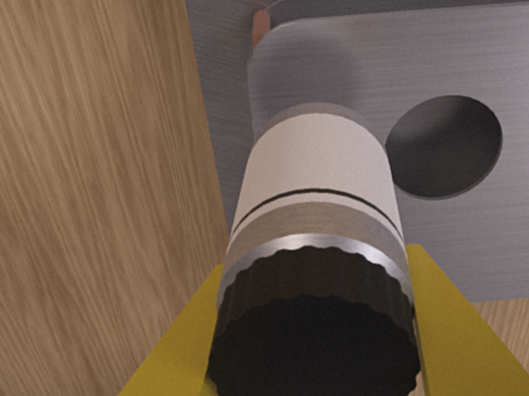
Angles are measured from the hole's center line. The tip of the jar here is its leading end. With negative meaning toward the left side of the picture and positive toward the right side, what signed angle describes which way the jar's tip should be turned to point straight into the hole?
-4°
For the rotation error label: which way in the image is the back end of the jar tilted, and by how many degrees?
Left, 4°
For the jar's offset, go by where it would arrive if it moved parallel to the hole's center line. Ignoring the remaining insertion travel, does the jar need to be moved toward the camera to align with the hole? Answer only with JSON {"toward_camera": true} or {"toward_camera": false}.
{"toward_camera": false}
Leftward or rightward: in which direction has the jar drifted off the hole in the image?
Leftward
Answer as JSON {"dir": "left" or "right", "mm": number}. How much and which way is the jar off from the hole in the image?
{"dir": "left", "mm": 35.2}
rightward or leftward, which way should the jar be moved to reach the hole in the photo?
rightward
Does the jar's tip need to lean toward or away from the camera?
It needs to lean toward the camera.
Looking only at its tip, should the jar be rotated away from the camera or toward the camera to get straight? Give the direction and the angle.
Toward the camera, 3°
